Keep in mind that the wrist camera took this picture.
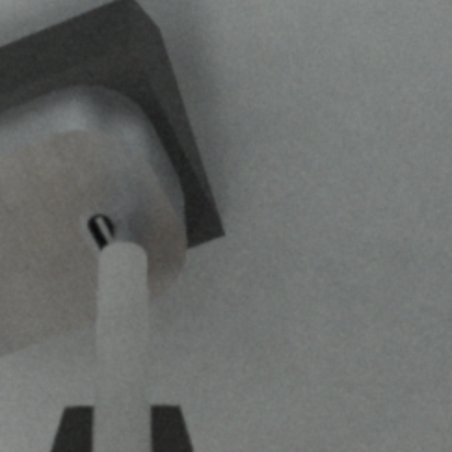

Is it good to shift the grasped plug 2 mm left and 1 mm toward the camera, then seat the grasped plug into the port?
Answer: No. Roll the grasped plug 24 deg counterclockwise, as seen from its rear end. Then make that move, and guide it straight in.
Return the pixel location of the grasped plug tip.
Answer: (123, 246)
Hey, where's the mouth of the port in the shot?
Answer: (108, 241)
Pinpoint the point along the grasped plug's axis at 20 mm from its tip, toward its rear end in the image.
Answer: (122, 353)
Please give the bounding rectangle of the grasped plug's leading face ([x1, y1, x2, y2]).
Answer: [113, 219, 133, 272]
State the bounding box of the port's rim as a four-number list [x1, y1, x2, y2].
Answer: [87, 213, 130, 268]
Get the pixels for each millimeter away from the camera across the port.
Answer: 6.6
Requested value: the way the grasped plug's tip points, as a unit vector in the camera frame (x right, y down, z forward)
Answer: [-0.01, -0.36, 0.93]
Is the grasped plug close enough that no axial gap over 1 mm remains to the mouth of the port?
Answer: yes
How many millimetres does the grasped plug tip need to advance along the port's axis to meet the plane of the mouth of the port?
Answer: 0 mm
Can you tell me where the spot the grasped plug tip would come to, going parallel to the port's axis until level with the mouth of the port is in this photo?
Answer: (123, 245)
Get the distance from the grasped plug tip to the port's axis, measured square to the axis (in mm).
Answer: 2
